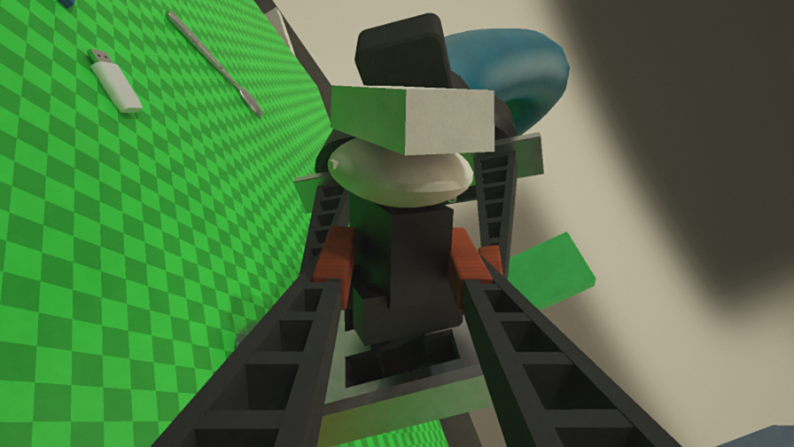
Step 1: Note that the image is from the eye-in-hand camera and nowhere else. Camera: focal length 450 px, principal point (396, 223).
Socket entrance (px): (396, 330)
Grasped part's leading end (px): (394, 312)
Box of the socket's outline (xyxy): [347, 287, 452, 381]
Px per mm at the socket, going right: 3.3
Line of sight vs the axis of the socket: 45°
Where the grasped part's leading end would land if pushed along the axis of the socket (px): (399, 328)
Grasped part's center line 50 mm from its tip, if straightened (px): (342, 164)
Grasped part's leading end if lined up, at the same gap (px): (390, 314)
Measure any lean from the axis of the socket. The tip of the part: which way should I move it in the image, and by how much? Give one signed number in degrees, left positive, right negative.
-18°
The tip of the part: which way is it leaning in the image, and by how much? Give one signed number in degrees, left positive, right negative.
18°
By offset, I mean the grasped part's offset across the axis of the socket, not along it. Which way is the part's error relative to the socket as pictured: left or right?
Right
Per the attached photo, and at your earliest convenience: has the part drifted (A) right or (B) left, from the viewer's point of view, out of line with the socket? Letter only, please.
A
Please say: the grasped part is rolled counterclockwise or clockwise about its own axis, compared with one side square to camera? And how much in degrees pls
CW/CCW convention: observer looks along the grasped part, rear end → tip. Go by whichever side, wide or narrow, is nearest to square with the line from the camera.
Counterclockwise, 23°
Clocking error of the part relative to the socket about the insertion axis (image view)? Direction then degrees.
CCW 18 deg
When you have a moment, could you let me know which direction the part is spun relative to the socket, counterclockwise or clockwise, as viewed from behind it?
Counterclockwise
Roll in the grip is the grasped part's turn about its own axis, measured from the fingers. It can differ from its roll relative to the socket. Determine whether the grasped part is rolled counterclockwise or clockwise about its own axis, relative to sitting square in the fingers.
Counterclockwise
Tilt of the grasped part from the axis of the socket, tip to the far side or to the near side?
Near side
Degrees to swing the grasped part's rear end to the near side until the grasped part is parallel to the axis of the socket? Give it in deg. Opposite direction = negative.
12
